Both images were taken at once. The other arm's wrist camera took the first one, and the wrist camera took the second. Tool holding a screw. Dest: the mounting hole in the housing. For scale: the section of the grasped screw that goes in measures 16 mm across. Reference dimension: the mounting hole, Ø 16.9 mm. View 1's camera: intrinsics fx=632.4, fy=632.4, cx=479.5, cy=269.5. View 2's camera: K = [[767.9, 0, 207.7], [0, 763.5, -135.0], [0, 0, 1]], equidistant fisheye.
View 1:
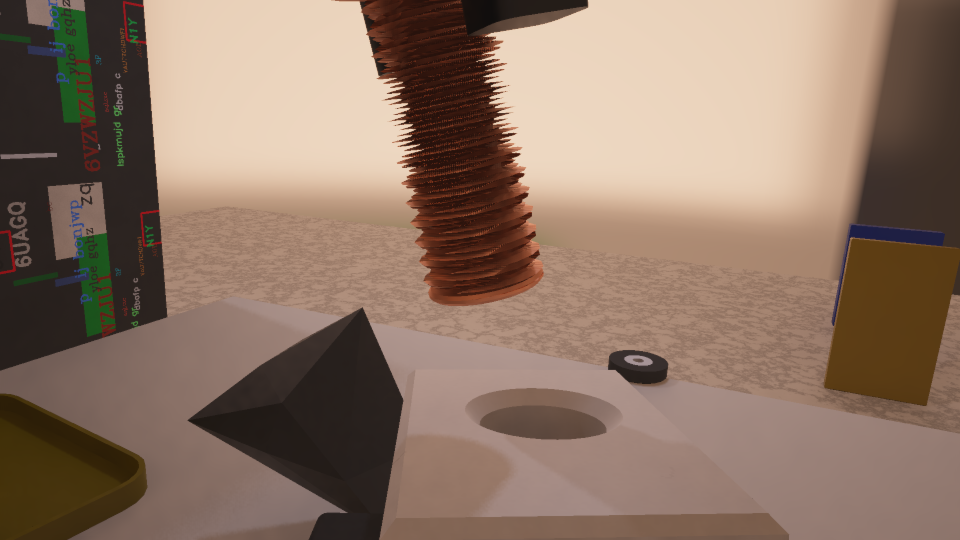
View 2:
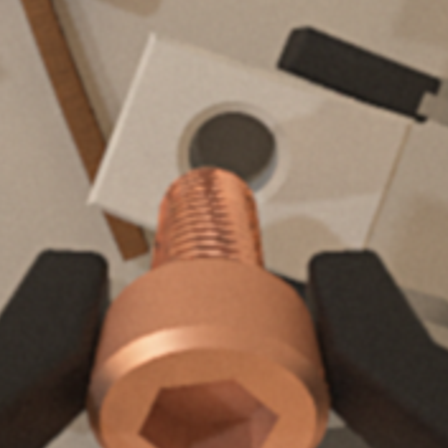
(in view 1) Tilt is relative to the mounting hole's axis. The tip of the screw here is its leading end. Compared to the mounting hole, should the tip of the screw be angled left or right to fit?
Left.
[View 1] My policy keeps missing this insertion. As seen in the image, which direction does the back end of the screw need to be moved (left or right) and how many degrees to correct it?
Right, 12 degrees
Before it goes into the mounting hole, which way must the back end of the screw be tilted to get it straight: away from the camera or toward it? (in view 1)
The back end must be tilted 10° away from the camera.
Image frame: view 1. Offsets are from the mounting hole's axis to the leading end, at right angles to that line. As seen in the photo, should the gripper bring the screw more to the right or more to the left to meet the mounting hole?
It should bring it more to the right.
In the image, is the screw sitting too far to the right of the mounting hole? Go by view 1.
No
